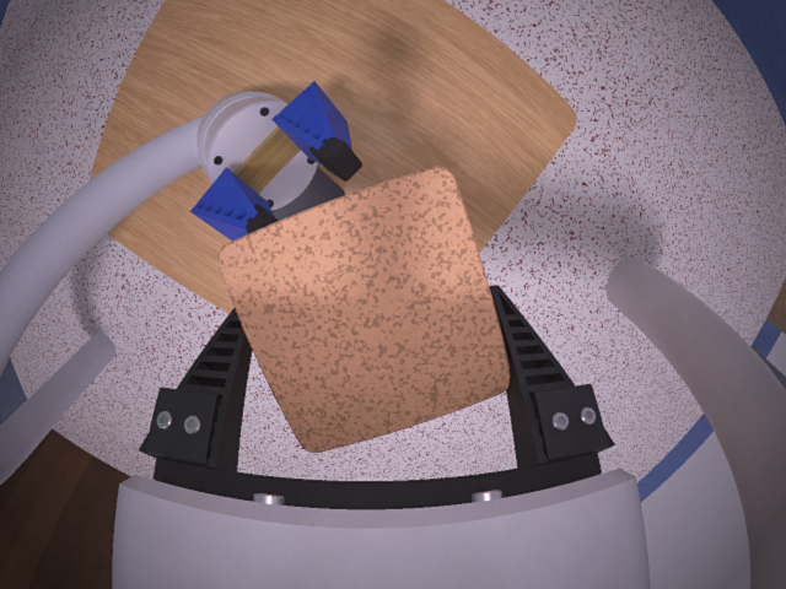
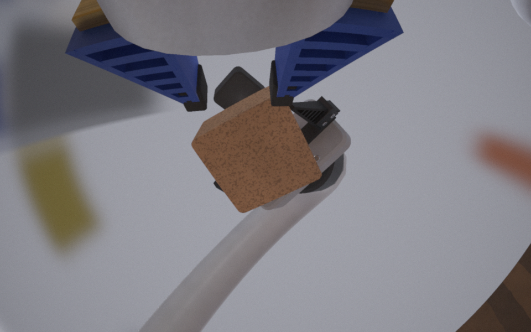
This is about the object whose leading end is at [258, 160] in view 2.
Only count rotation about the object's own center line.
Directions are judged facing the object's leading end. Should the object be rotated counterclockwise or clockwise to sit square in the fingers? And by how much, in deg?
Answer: counterclockwise, 19°
